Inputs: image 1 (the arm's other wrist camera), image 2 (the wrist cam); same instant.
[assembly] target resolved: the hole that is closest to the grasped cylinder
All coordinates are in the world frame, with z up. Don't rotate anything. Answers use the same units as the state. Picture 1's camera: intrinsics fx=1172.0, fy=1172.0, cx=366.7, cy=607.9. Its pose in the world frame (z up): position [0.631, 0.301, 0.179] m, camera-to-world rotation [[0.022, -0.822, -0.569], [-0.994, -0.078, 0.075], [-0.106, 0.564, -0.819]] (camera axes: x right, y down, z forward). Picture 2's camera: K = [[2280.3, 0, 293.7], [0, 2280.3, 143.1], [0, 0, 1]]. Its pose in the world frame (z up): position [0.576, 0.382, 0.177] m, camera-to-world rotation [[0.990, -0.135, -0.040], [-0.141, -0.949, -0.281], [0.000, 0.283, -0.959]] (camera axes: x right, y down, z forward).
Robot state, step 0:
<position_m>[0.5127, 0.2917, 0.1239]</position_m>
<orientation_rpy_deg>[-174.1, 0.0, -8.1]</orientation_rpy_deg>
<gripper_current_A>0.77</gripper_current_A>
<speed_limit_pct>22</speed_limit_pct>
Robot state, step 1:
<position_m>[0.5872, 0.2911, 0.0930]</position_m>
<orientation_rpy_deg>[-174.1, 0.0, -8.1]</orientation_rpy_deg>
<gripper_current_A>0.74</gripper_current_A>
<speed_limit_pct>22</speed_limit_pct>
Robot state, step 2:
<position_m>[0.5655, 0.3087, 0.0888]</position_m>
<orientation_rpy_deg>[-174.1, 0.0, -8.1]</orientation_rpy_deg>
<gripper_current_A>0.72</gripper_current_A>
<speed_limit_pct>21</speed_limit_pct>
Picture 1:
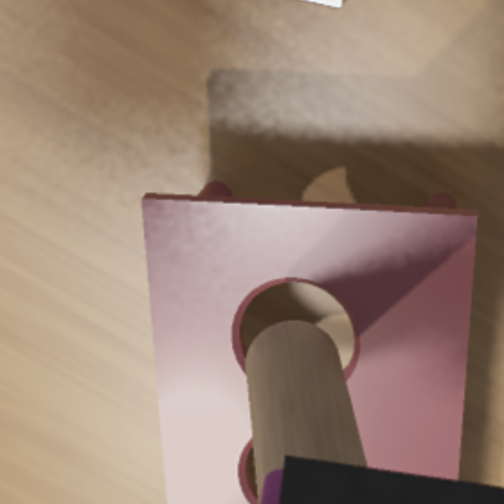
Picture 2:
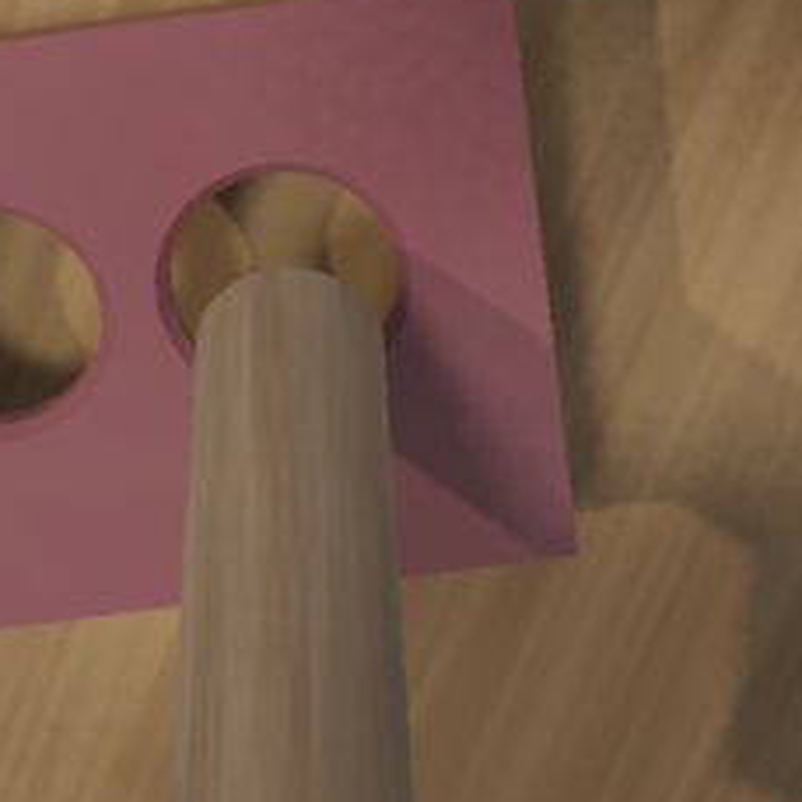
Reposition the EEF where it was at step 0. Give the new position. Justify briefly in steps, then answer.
Now at [0.5655, 0.3087, 0.0888]
Move by [-0.0528, -0.0170, 0.0351]
x: 0.5655 - 0.0528 = 0.5127
y: 0.3087 - 0.0170 = 0.2917
z: 0.0888 + 0.0351 = 0.1239
=> [0.5127, 0.2917, 0.1239]

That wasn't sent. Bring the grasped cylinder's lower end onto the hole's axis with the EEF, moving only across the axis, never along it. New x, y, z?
[0.5652, 0.3099, 0.0888]

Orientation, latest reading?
[-174.1, 0.0, -8.1]
